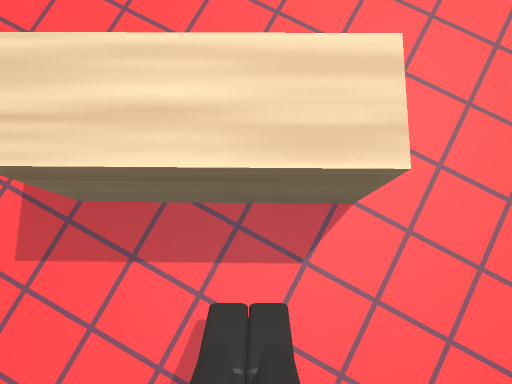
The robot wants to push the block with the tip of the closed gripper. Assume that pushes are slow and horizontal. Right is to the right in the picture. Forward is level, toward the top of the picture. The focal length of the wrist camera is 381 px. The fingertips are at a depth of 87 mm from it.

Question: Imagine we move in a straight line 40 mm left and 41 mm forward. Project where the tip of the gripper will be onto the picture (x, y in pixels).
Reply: (86, 147)

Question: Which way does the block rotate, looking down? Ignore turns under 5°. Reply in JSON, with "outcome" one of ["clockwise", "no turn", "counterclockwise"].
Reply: {"outcome": "clockwise"}
